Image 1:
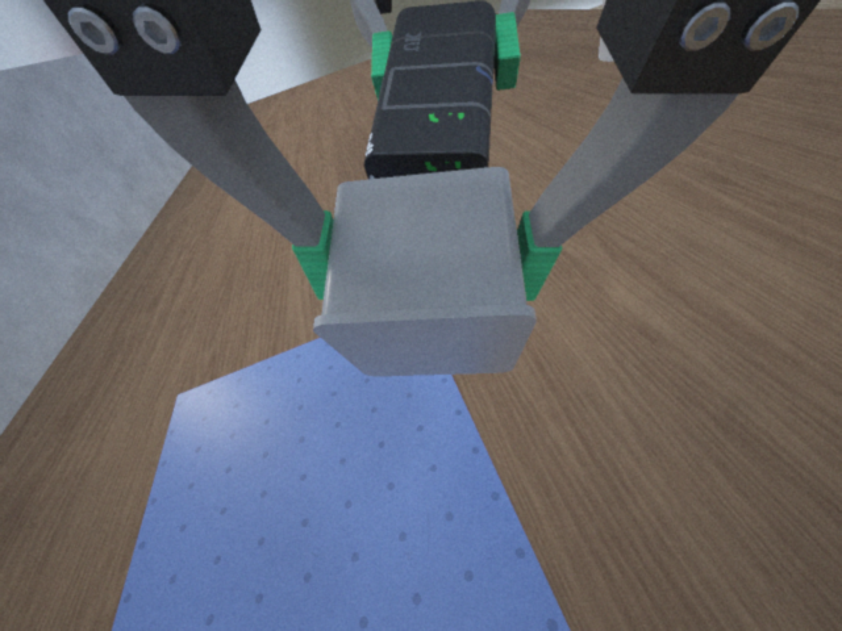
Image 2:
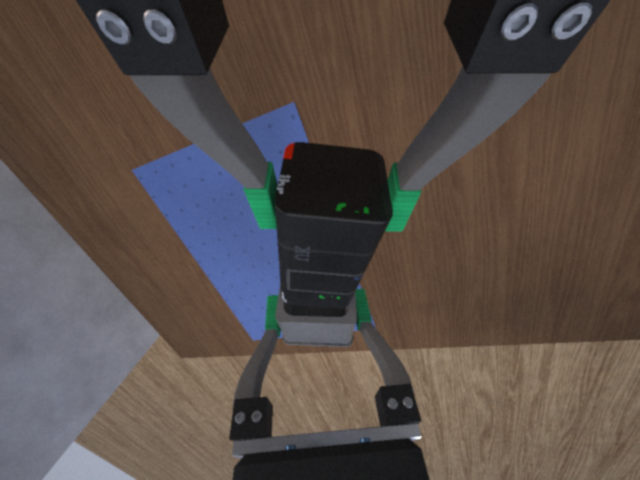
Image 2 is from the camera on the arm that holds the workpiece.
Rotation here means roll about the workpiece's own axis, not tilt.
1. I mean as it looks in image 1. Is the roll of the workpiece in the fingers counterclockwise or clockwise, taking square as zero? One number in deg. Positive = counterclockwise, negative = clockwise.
0

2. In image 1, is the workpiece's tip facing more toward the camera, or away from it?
Toward

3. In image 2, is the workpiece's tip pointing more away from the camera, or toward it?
Away

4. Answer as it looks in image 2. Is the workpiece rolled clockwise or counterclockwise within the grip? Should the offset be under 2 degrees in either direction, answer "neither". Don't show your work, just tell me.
neither
